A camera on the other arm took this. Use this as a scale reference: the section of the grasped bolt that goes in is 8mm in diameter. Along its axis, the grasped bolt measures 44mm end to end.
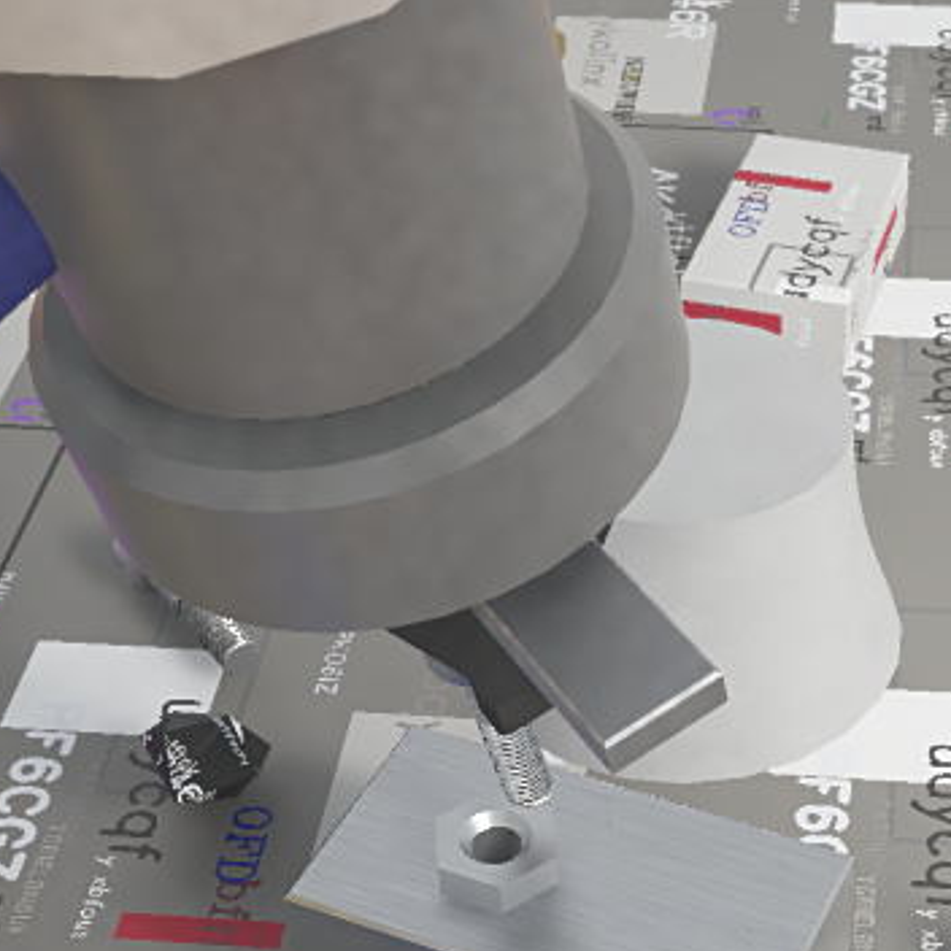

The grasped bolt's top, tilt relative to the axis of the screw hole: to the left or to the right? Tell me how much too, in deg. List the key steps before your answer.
Tip at (528, 788)
10 mm back along its center line: (515, 752)
If it were straight, that would be at (525, 743)
The difference has a component of 10.4 px to the left
At about 6.46 px/mm, that's 10.4 / 6.46 = 1.6 mm
Its top leans asin(1.6 / 10) = 9° that way, so its tip points to the right
Answer: Left, 9°
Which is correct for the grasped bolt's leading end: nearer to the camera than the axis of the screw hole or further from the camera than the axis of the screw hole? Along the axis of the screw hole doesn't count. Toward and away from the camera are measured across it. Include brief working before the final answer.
Tip at (528, 788), screw hole at (495, 837)
Gap along the axis ≈ 7.8 mm
Pushed straight in, it lands at (531, 822)
Its miss has a component of 11.3 px further from the camera
Scale that way ≈ 4.5 px/mm
Offset = 11.3 / 4.5 = 2.5 mm
Answer: Further
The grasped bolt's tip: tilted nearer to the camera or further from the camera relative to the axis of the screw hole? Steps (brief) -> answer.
Tip at (528, 788)
10 mm back along its center line: (515, 752)
If it were straight, that would be at (525, 743)
The difference has a component of 6.7 px nearer to the camera
At about 4.49 px/mm, that's 6.7 / 4.49 = 1.5 mm
Its top leans asin(1.5 / 10) = 9° that way, so its tip points further from the camera
Answer: Further
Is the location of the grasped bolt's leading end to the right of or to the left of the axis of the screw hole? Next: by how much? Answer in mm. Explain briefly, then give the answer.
Tip at (528, 788), screw hole at (495, 837)
Gap along the axis ≈ 7.8 mm
Pushed straight in, it lands at (531, 822)
Its miss has a component of 37.2 px to the right
Scale that way ≈ 6.23 px/mm
Offset = 37.2 / 6.23 = 6.0 mm
Answer: Right, 6.0 mm
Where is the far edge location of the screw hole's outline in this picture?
(494, 818)
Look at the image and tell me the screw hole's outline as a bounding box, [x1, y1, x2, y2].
[470, 818, 521, 856]
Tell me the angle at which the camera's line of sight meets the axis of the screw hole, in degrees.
43°
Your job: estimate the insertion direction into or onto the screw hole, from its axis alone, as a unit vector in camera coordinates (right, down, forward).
[0.00, 0.71, 0.71]
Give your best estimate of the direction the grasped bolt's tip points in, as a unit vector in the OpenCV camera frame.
[0.14, 0.57, 0.81]
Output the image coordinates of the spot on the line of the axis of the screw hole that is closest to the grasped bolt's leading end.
(492, 803)
